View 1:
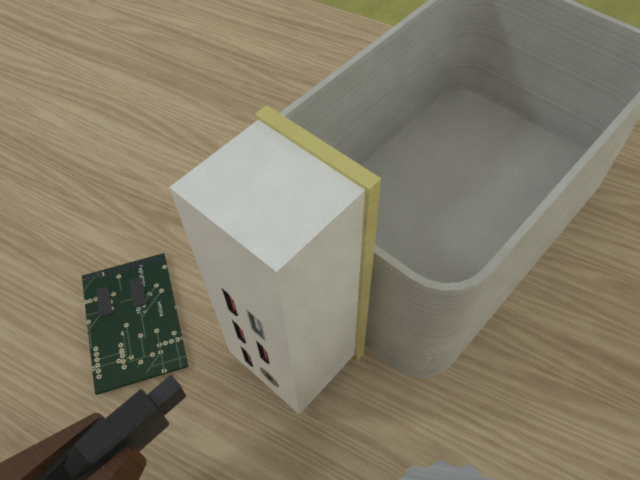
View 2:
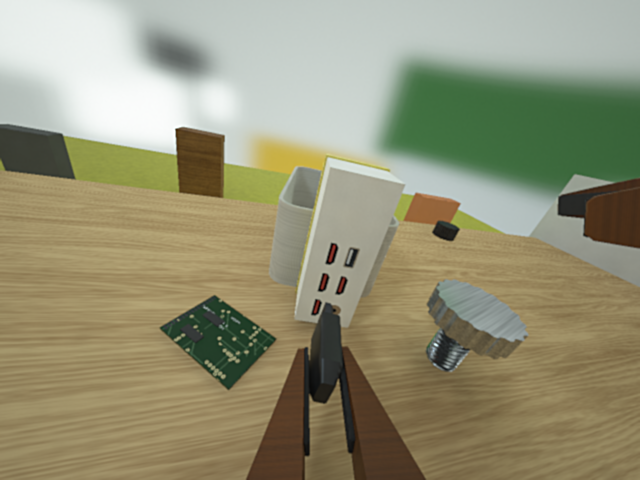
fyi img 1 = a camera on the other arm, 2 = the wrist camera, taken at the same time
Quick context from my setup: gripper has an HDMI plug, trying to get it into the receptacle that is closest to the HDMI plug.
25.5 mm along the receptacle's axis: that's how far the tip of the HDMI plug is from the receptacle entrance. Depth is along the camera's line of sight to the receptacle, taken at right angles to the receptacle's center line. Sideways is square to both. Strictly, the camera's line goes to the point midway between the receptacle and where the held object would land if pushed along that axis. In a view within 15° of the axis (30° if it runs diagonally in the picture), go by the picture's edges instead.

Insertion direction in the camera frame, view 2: [-0.01, -0.47, 0.88]
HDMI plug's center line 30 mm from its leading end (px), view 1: [98, 457]

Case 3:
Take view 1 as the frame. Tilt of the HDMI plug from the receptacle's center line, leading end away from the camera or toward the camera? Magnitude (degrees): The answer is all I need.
Toward, 1 degree
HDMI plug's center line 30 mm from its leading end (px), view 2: [324, 372]

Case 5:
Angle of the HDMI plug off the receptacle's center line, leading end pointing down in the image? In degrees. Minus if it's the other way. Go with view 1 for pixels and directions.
3

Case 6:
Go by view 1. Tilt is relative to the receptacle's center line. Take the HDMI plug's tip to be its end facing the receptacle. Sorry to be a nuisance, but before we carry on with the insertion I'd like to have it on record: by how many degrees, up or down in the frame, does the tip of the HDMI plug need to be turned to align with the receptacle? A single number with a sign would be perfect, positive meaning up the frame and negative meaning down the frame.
+3°
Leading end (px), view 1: [179, 386]

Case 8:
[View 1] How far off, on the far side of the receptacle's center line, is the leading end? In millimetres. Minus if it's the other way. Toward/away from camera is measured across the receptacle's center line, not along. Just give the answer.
-1.6
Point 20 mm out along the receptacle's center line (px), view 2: [324, 307]
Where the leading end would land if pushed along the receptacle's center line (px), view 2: [324, 280]
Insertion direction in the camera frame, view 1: [0.67, -0.62, 0.41]
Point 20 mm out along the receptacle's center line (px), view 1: [194, 376]
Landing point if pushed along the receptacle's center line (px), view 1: [238, 330]
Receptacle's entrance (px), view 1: [239, 333]
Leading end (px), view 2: [325, 312]
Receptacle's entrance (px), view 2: [323, 282]

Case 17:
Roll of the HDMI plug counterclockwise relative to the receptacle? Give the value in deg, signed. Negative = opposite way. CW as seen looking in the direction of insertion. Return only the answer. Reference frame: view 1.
-4
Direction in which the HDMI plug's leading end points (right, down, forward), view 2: [0.04, -0.46, 0.89]
